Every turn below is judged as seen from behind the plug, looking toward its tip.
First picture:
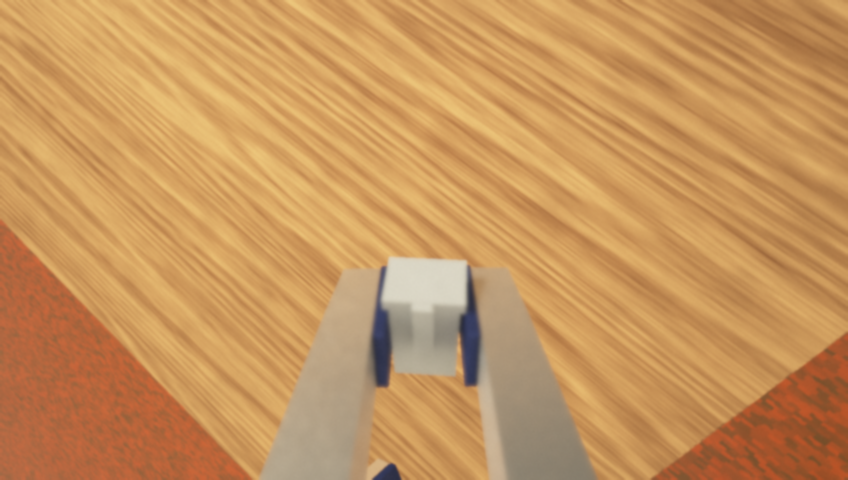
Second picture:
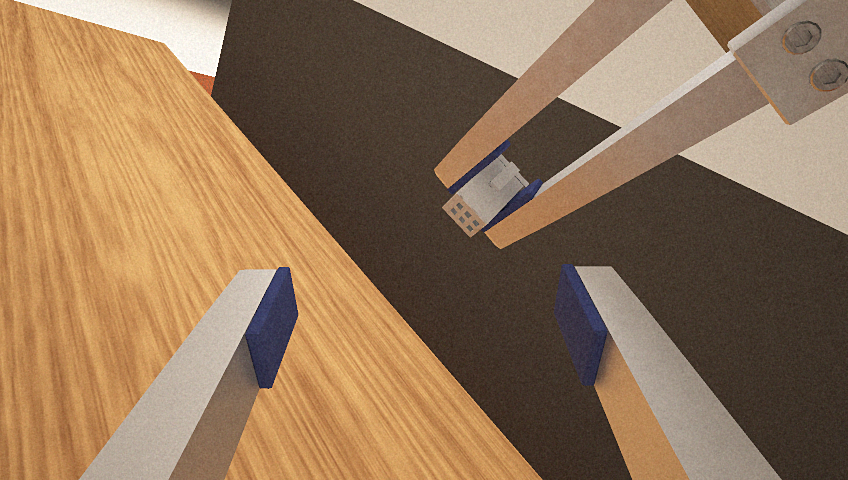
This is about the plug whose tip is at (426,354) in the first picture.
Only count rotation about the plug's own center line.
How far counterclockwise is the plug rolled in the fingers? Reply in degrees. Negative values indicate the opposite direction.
-5
